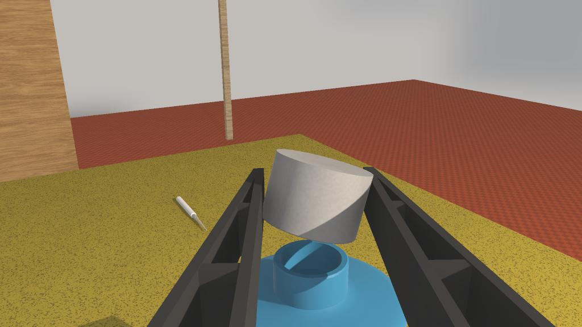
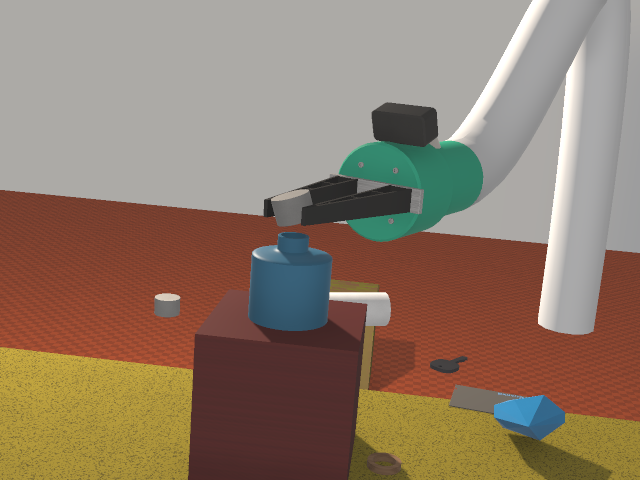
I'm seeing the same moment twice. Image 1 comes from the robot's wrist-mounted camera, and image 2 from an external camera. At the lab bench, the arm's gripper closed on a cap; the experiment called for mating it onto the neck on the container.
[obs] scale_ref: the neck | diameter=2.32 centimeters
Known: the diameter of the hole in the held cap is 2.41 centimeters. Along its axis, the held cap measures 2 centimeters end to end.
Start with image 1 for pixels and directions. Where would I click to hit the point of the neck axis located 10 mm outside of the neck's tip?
(311, 228)

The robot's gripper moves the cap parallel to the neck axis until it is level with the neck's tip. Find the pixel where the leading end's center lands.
(307, 258)

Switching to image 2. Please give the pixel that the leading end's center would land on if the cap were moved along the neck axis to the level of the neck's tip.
(295, 235)

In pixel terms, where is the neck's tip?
(293, 235)

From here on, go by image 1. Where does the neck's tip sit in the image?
(310, 257)

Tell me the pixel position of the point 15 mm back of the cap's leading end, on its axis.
(320, 177)

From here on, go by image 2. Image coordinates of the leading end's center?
(296, 220)

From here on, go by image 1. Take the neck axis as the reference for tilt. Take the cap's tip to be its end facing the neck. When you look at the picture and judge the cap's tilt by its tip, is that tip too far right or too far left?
The tip is too far left.

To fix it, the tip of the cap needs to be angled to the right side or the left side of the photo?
It needs to be angled to the right side.

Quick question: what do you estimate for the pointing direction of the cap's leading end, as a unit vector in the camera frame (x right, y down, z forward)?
[-0.24, 0.96, 0.13]

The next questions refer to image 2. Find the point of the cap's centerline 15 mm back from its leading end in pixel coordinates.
(291, 201)

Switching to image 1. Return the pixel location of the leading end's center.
(308, 225)

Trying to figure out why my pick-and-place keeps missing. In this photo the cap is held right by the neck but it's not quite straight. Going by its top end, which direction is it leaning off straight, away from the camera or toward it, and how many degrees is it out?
Away from the camera, 12°

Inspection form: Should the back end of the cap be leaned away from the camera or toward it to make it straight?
The back end should be leaned 12° toward the camera.

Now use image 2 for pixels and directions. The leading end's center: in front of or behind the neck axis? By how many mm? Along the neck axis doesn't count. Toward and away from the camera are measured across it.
0.0 mm

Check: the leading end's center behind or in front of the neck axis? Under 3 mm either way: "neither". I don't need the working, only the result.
neither
